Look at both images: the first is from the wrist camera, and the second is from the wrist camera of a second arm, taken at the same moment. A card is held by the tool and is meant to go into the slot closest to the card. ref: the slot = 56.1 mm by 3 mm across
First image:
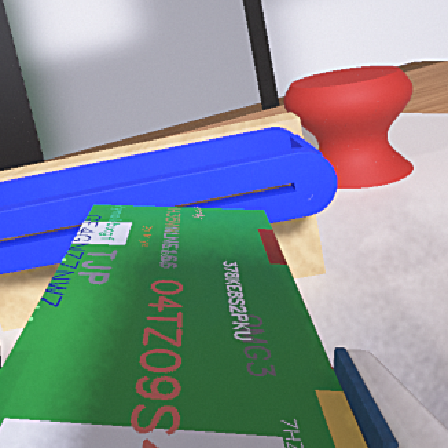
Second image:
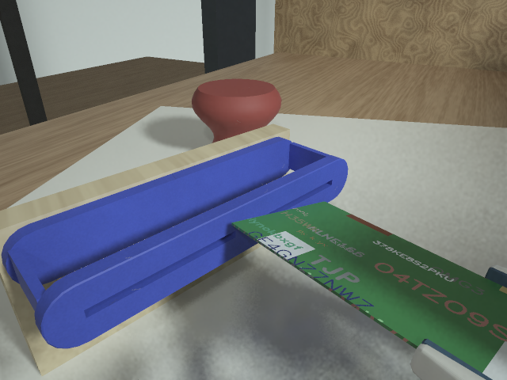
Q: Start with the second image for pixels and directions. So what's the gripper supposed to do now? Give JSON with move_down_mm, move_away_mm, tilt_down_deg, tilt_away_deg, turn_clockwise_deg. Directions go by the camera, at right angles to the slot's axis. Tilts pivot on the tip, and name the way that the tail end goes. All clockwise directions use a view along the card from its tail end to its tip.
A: {"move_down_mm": -4.8, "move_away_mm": 9.1, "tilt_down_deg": -1, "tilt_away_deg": 2, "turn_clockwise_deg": -12}
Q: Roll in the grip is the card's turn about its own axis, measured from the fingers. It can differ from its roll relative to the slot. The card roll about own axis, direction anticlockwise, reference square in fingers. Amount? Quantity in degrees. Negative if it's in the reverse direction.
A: 0
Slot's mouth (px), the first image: (209, 203)
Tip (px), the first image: (177, 208)
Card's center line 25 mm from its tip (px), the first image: (175, 244)
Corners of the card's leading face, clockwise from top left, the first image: (98, 204), (259, 209), (259, 212), (98, 207)
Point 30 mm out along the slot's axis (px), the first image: (219, 246)
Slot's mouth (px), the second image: (292, 203)
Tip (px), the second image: (283, 211)
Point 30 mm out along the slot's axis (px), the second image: (353, 233)
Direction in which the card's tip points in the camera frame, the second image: [-0.66, -0.34, 0.67]
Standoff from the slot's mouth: 3 mm
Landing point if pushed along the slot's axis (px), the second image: (276, 208)
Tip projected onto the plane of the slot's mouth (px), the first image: (177, 204)
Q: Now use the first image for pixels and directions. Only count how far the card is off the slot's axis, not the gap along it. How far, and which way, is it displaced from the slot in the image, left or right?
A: 10 mm left
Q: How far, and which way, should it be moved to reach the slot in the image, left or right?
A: 10 mm right
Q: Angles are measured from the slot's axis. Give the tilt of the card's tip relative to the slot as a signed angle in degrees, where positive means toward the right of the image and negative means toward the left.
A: +2°
